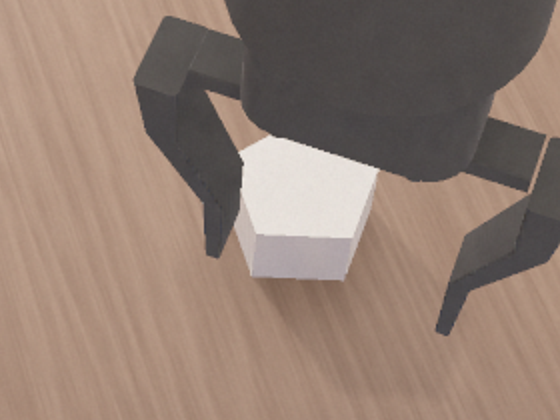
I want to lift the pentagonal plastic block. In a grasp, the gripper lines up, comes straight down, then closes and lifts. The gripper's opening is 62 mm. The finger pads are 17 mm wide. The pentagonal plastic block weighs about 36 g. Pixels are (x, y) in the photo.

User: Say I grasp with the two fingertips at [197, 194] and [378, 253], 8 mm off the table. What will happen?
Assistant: It's held firmly, and lifts cleanly.
